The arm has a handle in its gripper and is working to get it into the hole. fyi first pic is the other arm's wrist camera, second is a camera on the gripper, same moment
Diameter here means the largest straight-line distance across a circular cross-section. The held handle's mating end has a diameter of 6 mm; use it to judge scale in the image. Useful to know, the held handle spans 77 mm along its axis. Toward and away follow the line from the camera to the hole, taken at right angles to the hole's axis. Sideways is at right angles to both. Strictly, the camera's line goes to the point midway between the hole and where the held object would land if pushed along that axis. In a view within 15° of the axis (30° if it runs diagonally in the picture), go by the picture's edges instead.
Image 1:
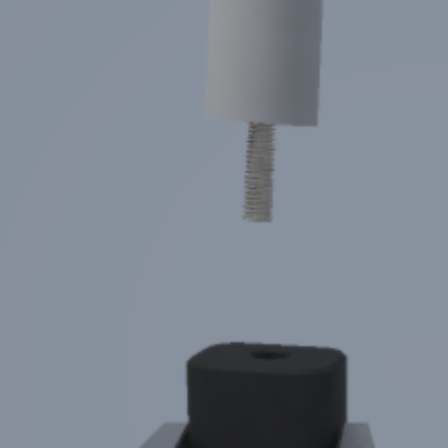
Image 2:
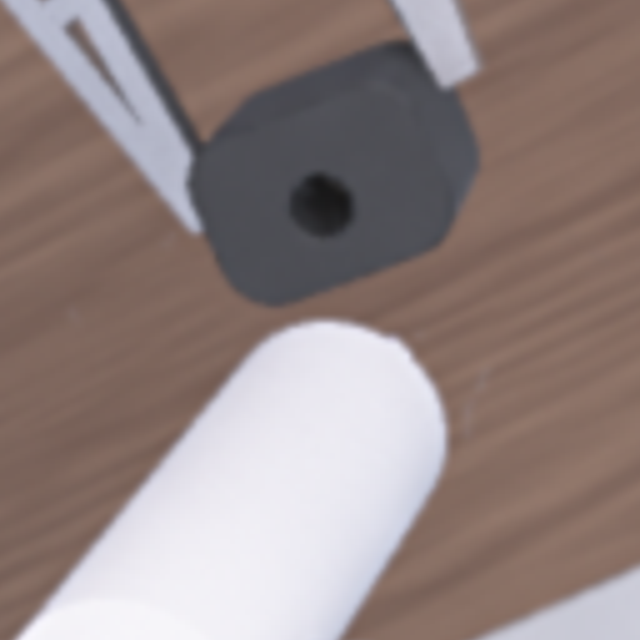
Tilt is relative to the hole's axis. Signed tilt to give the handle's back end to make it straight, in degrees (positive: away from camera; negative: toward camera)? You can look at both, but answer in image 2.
-2.3°
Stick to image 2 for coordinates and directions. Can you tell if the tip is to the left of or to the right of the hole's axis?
Right
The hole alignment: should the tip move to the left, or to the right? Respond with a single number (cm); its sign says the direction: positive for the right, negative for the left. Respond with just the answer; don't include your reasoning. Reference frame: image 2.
-1.4
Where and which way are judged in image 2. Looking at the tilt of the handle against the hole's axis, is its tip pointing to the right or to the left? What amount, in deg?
Right, 3.7°
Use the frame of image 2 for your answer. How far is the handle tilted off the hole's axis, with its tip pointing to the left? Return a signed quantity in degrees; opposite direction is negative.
-3.7
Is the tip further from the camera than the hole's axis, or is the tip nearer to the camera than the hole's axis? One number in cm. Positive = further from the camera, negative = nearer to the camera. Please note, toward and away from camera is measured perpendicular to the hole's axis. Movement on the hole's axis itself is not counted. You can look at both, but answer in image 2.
0.3
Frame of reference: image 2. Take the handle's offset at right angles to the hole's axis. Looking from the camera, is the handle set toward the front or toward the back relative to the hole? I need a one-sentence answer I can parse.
It is set toward the back.
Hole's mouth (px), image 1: [271, 354]
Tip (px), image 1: [257, 219]
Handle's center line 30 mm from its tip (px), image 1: [264, 58]
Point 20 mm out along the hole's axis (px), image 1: [270, 246]
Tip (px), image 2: [383, 363]
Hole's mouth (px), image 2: [320, 207]
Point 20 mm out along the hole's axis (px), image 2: [283, 262]
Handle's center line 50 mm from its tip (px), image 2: [237, 567]
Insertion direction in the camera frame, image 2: [0.10, -0.37, 0.92]
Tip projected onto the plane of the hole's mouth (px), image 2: [418, 291]
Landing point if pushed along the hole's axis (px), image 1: [259, 338]
